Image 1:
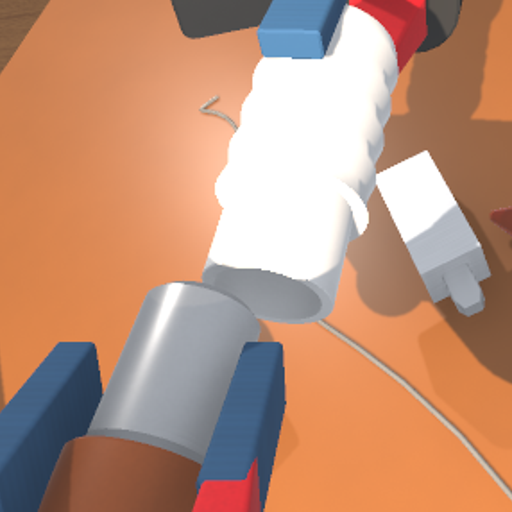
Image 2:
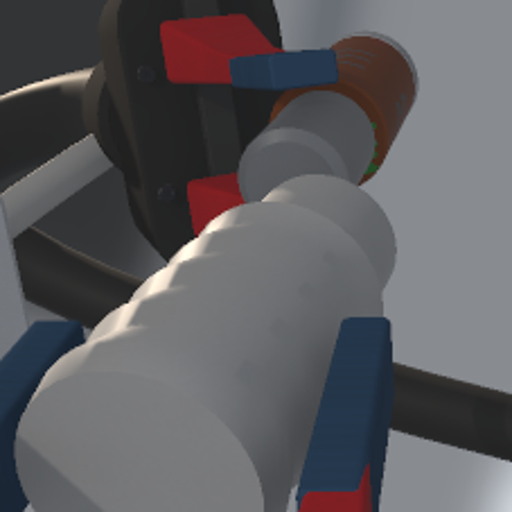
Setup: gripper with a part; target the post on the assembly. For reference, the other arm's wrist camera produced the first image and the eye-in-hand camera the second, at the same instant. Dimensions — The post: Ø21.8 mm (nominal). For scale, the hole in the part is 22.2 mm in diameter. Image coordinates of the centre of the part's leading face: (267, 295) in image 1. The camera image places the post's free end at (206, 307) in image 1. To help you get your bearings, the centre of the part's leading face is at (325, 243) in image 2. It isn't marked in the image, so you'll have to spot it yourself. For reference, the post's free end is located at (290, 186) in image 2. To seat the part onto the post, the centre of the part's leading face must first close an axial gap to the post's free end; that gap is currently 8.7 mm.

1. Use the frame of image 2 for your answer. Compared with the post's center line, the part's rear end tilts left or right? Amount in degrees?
5° left
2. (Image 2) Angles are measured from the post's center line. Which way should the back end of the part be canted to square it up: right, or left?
It should be canted right.
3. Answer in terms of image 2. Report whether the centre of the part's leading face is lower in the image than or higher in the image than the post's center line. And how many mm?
7.5 mm lower
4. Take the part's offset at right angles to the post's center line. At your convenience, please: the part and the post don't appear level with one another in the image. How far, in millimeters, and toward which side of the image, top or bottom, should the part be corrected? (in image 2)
Toward the top, 7.5 mm
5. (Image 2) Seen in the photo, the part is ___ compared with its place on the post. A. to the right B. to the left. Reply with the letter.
A
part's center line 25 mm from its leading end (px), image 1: (295, 193)
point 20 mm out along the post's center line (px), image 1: (237, 223)
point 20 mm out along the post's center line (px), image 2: (259, 228)
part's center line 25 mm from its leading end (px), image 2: (275, 307)
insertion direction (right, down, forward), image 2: [0.07, -0.38, 0.92]
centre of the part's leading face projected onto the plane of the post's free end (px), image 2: (336, 224)
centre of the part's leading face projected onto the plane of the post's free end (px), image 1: (255, 333)
